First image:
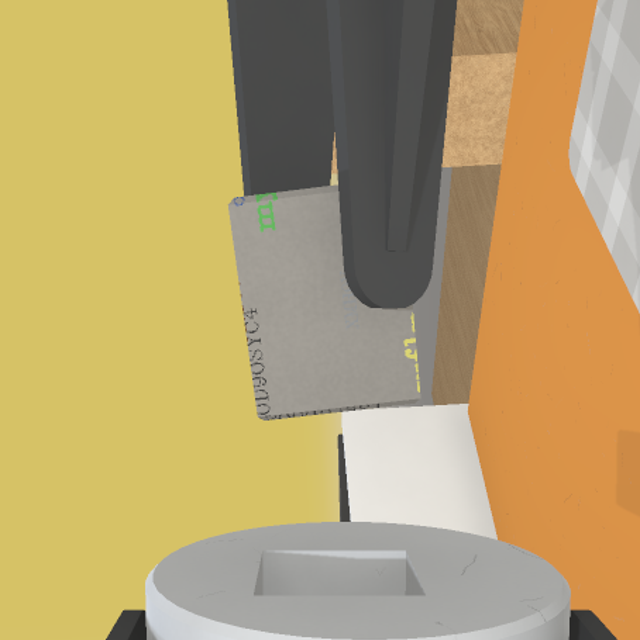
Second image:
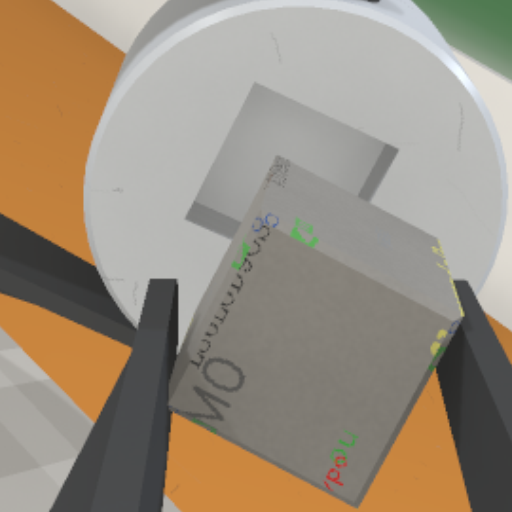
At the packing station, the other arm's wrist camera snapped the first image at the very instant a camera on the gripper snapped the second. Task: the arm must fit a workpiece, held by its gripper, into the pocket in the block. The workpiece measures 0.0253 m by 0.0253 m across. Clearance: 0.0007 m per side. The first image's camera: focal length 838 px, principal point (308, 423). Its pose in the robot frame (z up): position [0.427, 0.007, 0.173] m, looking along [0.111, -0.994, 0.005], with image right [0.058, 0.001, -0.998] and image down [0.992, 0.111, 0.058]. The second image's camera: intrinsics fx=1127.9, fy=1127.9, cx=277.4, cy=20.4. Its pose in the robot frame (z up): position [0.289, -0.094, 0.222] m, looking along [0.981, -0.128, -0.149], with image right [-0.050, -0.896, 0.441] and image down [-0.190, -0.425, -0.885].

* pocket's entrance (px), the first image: (336, 571)
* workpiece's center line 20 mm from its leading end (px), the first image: (323, 276)
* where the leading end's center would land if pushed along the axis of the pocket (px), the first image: (336, 566)
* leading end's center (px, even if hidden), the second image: (316, 273)
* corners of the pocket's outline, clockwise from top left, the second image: (254, 81), (399, 149), (326, 282), (184, 219)
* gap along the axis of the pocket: 29.8 mm
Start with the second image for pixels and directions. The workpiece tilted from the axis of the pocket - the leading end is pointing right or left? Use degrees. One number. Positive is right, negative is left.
3
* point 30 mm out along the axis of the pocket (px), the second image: (299, 266)
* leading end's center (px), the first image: (337, 395)
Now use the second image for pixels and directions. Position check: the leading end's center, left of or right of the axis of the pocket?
right
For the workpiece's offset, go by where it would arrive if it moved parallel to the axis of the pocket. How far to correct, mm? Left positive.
2.2 mm
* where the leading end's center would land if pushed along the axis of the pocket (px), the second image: (305, 191)
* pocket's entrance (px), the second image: (291, 184)
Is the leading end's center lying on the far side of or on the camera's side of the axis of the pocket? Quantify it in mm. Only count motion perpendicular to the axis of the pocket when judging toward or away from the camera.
far side, 1.5 mm
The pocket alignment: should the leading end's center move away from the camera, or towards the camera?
towards
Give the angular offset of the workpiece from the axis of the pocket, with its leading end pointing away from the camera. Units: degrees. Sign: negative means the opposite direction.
10
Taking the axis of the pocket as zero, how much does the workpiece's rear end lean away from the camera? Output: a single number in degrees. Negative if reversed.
-10
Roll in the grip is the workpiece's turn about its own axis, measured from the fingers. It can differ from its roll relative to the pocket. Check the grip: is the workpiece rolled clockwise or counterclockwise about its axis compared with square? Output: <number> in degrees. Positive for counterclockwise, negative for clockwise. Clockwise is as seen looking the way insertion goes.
-26
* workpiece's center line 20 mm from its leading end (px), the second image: (312, 321)
